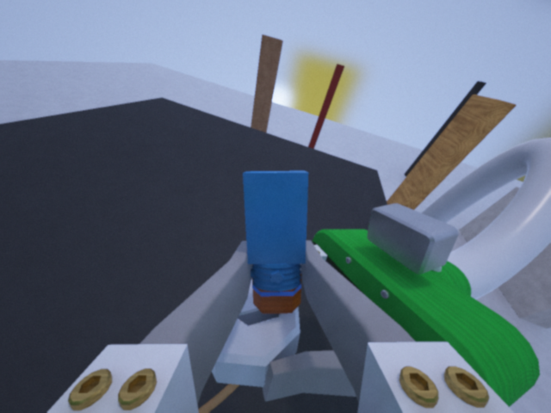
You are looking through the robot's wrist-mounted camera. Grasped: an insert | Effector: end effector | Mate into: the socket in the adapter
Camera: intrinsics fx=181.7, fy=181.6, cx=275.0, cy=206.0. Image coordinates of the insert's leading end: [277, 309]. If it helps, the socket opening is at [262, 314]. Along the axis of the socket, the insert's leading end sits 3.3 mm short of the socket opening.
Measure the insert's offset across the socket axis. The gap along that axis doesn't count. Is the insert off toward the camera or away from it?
away
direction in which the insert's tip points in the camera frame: [0.01, 0.97, 0.25]

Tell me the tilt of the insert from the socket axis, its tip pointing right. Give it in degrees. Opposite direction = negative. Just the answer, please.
4

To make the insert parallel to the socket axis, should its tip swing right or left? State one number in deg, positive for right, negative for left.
-4

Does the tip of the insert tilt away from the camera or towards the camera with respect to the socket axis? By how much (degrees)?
towards, 8°

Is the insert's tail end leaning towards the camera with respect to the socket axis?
no

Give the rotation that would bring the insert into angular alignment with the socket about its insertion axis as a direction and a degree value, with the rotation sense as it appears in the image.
anticlockwise 20 deg
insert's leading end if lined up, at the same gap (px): [262, 309]
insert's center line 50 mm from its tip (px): [276, 221]
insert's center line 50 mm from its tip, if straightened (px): [284, 228]
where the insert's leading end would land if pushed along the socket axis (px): [276, 313]
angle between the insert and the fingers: 90°
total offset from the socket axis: 8.0 mm
